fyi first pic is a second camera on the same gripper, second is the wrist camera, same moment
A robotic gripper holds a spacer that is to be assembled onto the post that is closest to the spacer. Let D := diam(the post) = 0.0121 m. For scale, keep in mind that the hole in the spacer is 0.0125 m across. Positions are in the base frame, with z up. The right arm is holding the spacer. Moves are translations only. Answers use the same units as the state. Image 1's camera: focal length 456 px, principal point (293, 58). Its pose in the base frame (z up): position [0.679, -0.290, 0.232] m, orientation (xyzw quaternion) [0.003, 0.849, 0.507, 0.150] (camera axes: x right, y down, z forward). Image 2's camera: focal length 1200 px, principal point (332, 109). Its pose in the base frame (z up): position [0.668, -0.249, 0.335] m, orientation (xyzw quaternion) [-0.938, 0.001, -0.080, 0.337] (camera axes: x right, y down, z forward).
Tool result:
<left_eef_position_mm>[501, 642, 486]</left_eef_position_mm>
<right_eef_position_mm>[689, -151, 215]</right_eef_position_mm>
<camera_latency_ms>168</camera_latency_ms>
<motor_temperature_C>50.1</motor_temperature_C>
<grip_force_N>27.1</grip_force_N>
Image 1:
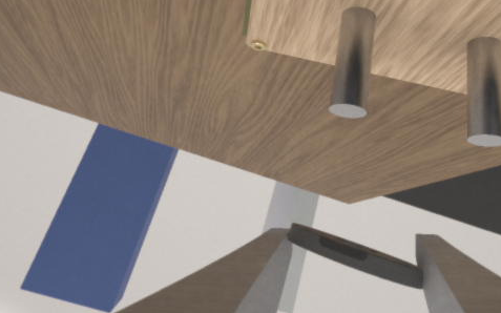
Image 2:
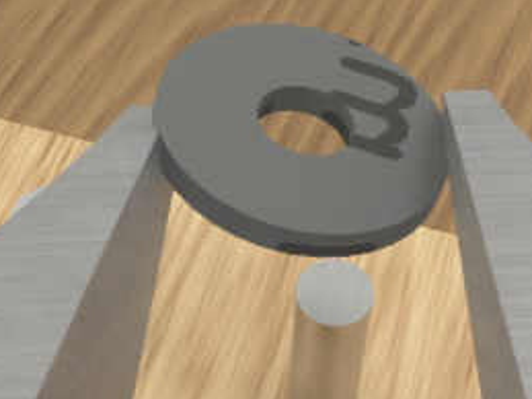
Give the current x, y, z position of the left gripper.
[501, 642, 486]

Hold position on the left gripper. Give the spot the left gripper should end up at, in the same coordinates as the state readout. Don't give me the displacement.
[501, 642, 486]

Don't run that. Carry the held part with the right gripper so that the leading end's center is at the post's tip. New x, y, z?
[700, -149, 176]
